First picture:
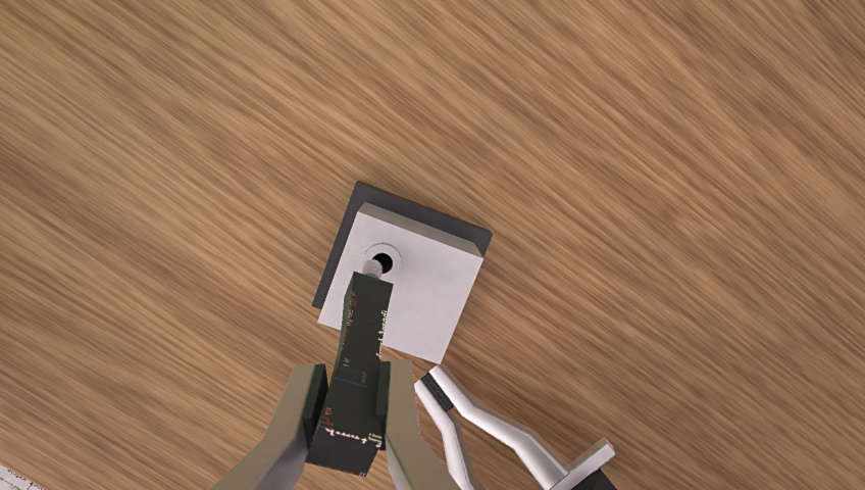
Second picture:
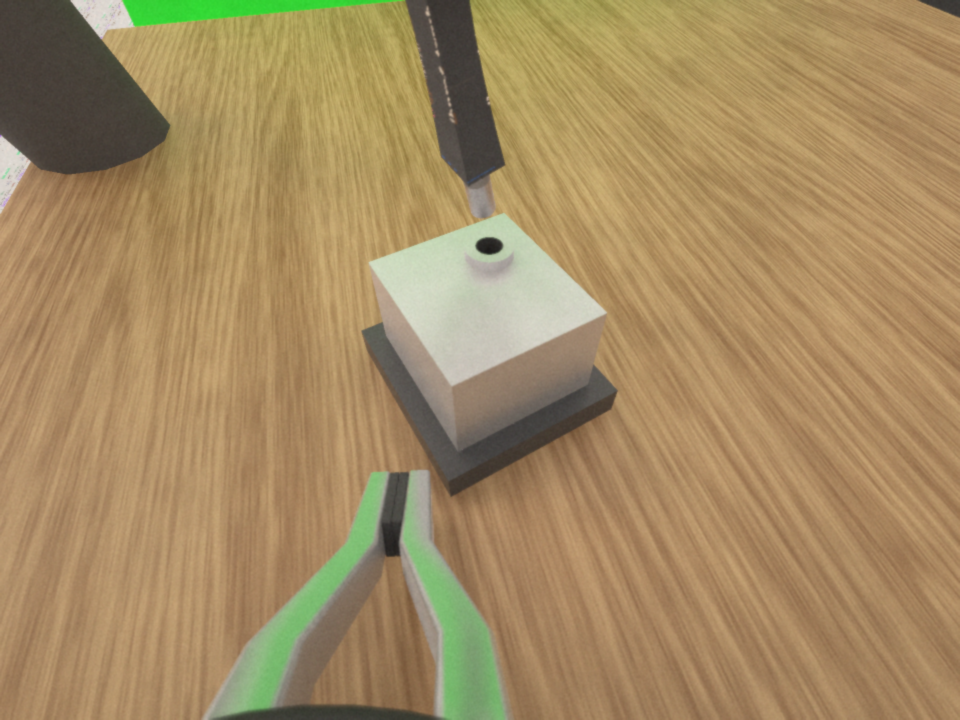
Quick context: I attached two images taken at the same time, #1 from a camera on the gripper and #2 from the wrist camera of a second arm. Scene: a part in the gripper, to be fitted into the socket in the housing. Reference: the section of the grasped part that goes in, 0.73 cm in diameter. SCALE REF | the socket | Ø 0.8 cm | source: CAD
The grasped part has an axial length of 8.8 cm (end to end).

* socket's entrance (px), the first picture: (382, 263)
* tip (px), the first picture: (372, 267)
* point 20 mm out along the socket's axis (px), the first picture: (378, 276)
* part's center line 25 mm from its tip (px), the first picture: (366, 302)
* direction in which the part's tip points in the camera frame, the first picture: [-0.04, -0.42, 0.91]
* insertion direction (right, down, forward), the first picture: [-0.05, -0.19, 0.98]
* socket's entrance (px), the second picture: (489, 245)
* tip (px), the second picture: (483, 209)
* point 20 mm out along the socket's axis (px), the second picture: (489, 186)
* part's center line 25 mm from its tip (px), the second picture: (466, 134)
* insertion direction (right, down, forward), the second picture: [0.01, 0.62, 0.78]
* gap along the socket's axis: 11.1 mm
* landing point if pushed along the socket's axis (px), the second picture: (483, 240)
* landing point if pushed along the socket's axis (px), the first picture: (374, 261)
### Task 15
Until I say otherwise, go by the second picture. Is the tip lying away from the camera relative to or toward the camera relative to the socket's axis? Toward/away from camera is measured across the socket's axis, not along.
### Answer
away
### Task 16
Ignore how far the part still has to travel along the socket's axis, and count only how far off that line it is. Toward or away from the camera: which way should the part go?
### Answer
Toward the camera
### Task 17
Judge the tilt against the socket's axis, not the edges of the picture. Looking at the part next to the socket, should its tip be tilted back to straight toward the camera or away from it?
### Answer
Its tip should be tilted back toward the camera.
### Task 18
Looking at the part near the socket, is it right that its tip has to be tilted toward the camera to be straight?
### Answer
Yes
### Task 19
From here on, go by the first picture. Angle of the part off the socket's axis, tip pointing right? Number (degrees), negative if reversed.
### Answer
0
